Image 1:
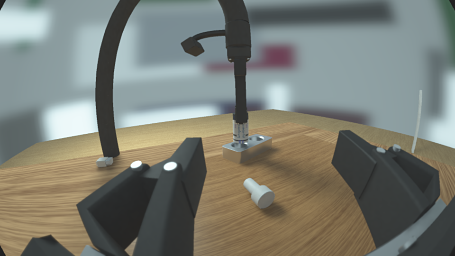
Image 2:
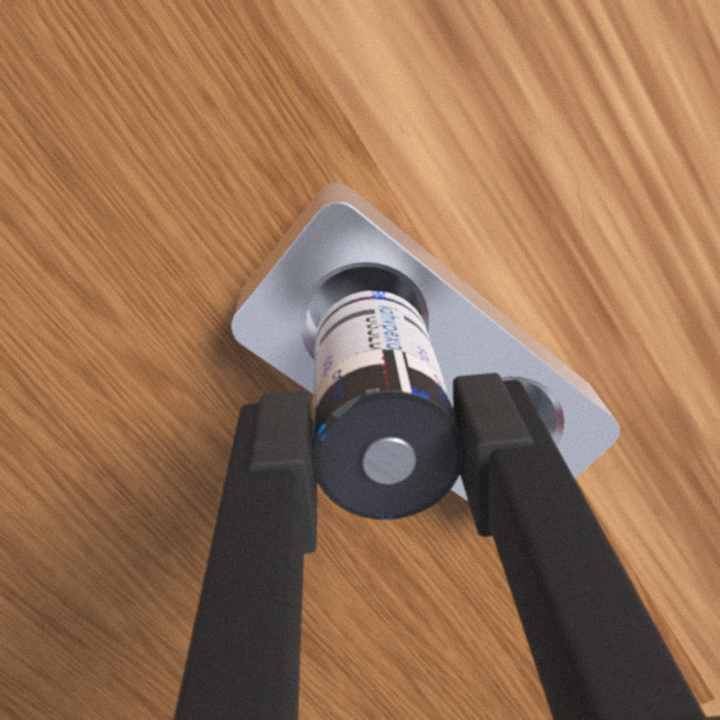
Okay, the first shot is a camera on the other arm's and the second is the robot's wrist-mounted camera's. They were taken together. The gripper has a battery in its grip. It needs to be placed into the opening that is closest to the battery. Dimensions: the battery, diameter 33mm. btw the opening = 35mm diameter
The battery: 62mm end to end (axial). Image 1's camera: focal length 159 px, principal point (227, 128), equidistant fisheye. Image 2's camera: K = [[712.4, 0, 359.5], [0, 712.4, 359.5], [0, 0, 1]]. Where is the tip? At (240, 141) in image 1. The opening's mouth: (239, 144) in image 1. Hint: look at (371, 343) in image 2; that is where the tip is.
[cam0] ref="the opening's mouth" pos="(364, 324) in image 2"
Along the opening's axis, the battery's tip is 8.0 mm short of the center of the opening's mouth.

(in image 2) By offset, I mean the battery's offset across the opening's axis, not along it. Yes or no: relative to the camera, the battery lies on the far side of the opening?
Yes
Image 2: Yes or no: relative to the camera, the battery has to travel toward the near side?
Yes
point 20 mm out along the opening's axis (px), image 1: (239, 135)
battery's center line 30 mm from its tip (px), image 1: (240, 127)
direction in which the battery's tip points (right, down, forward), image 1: [0.04, 0.97, 0.23]
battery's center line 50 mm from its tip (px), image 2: (384, 432)
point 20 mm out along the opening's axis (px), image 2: (368, 352)
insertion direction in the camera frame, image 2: [-0.05, -0.43, 0.90]
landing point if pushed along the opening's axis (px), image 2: (369, 333)
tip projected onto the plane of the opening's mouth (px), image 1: (240, 144)
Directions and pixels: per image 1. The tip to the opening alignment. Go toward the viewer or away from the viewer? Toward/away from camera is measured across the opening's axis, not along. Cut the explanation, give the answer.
toward
